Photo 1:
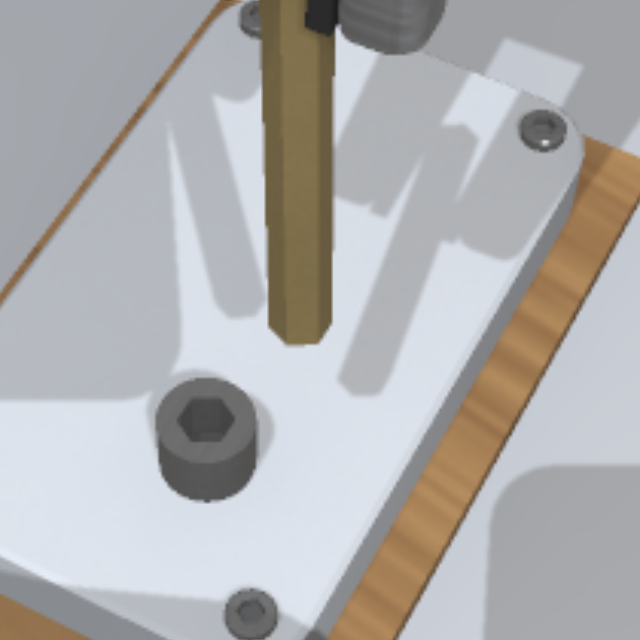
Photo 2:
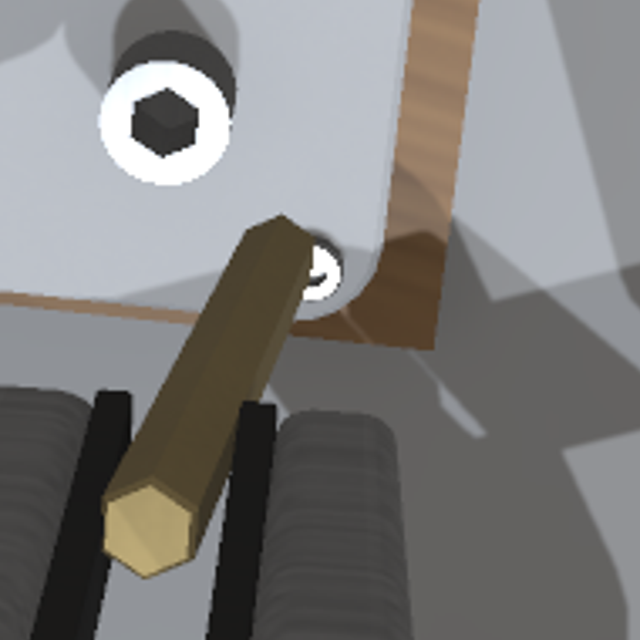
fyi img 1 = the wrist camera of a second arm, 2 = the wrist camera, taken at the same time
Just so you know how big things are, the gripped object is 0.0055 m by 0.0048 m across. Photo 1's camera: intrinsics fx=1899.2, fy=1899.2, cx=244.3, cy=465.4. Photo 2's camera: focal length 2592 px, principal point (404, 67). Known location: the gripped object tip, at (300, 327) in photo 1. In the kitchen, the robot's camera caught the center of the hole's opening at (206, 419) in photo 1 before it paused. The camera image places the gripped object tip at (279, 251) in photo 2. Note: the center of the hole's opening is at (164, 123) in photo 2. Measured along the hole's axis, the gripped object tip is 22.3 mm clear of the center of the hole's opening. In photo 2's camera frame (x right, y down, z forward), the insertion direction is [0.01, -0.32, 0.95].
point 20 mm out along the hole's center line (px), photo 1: (200, 299)
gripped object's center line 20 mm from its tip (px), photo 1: (298, 152)
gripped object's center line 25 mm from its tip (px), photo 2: (224, 367)
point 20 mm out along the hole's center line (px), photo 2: (137, 222)
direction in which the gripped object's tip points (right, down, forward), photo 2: [0.08, -0.20, 0.98]
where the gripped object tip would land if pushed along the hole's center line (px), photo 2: (294, 137)
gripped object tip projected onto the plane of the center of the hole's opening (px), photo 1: (296, 460)
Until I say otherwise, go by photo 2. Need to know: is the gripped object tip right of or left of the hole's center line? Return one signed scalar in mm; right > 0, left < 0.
10
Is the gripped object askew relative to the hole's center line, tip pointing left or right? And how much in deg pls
6° right
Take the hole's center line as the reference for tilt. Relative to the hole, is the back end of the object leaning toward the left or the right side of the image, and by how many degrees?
Toward the left side, 6 degrees
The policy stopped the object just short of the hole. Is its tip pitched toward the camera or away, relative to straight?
Its tip is pitched away from the camera.
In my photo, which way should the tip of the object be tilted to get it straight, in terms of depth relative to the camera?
Toward the camera
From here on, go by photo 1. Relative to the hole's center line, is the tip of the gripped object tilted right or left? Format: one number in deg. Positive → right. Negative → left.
1
